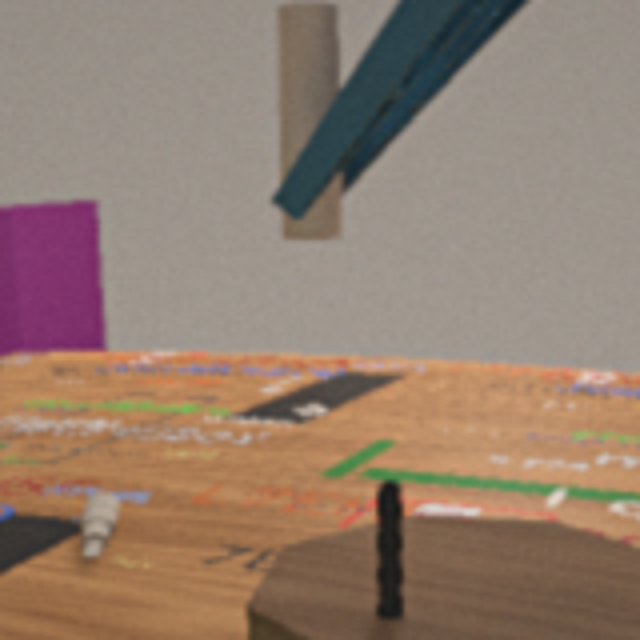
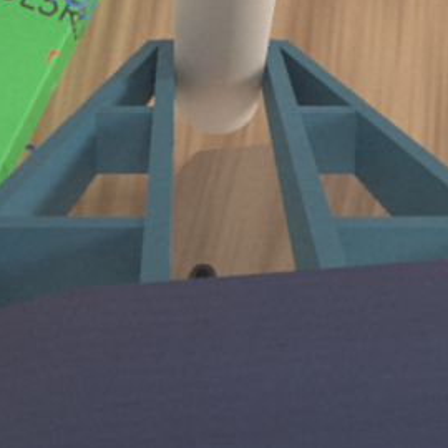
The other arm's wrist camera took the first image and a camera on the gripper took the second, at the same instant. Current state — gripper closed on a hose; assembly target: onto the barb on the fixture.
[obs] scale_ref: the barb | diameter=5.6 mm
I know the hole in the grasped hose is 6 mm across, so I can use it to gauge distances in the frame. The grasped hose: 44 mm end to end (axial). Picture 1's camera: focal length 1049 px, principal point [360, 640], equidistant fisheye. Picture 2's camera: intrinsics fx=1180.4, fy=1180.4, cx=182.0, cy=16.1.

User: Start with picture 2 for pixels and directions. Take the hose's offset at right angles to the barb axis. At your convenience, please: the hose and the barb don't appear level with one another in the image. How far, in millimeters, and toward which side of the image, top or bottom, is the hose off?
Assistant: Toward the top, 14.1 mm
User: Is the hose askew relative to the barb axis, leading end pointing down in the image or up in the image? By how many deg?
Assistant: 0 deg
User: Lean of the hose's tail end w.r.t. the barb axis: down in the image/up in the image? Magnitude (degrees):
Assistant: 0 deg
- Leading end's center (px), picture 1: [312, 238]
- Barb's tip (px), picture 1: [389, 483]
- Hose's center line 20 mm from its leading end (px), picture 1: [310, 132]
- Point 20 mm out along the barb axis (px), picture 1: [388, 379]
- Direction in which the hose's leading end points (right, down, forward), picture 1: [0.02, 0.92, 0.40]
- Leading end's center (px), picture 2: [216, 95]
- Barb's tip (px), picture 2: [203, 276]
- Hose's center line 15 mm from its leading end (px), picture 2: [220, 51]
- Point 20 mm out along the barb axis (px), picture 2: [205, 247]
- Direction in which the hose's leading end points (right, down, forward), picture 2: [0.00, 0.42, 0.91]
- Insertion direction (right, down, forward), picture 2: [0.00, 0.42, 0.91]
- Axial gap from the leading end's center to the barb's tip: 46.1 mm
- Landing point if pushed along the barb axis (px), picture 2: [209, 192]
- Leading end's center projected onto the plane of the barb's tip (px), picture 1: [319, 478]
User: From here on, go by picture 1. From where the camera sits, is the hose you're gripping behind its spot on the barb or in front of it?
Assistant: Behind
